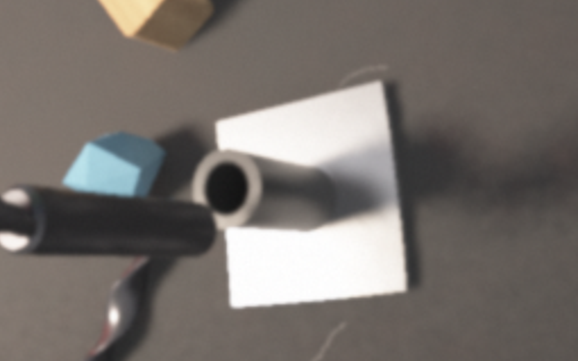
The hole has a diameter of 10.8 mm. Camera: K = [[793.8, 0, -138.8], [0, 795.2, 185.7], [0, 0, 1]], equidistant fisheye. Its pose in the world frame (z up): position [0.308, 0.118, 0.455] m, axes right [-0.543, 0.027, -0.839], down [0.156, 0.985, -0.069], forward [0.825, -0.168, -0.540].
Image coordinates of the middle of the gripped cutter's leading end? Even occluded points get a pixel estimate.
(197, 229)
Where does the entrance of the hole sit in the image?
(226, 188)
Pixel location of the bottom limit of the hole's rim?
(223, 215)
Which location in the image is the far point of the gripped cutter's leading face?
(179, 227)
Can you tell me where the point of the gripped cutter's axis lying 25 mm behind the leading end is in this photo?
(117, 225)
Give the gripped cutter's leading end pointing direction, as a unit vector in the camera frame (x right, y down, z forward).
[0.84, 0.07, 0.54]
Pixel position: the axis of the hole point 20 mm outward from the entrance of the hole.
(171, 180)
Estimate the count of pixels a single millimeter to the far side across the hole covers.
4.1
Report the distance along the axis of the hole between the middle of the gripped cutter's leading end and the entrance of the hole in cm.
1.1 cm
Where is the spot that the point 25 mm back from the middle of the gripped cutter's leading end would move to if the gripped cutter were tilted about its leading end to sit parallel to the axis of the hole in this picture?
(117, 225)
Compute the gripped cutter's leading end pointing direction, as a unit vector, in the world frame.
[0.00, 0.00, -1.00]
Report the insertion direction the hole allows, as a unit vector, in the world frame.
[0.00, 0.00, -1.00]
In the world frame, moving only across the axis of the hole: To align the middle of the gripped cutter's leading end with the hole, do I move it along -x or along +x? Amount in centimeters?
0.1 cm -x
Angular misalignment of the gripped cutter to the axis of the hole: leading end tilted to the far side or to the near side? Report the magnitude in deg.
0°
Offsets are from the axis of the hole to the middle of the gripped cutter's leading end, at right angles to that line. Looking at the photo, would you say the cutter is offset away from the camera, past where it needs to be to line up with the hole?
No
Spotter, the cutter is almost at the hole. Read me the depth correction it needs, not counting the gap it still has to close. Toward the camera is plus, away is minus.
-1 mm
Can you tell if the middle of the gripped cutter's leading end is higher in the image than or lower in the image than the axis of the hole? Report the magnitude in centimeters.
0.9 cm lower
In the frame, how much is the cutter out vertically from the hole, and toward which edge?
9 mm, toward the bottom edge
